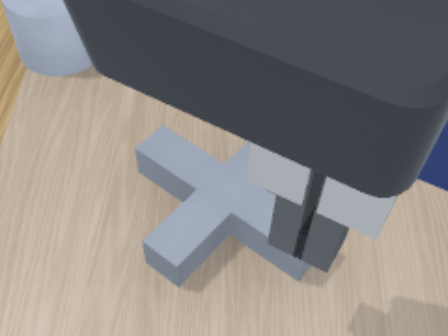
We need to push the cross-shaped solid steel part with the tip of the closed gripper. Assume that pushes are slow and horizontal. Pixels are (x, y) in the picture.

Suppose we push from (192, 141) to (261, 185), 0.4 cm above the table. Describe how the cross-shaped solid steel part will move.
It slides, and turns clockwise by about 20° (seen from above).
